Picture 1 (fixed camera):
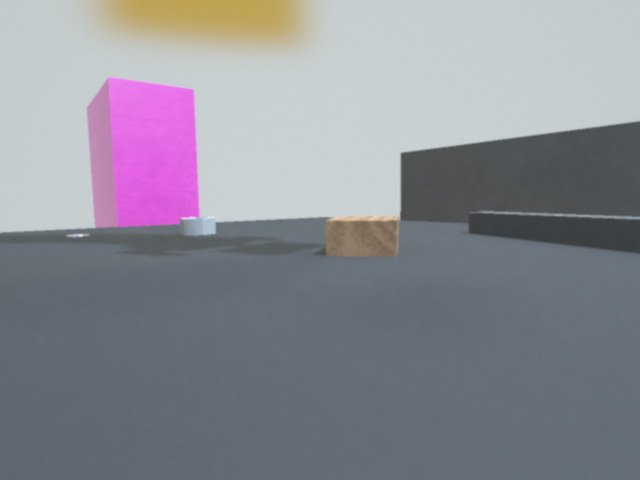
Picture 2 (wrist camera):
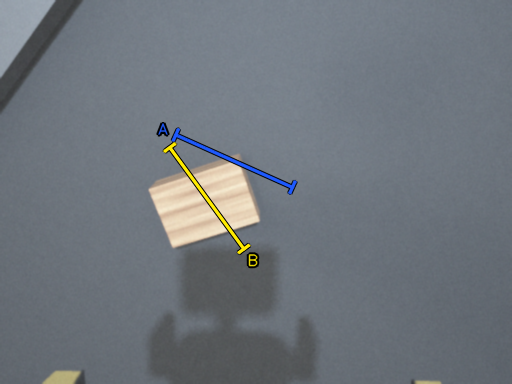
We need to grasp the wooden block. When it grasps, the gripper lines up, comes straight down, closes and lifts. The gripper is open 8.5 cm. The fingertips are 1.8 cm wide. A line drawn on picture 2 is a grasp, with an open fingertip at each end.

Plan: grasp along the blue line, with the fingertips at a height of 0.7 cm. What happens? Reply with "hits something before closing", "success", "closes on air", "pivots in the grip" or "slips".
slips
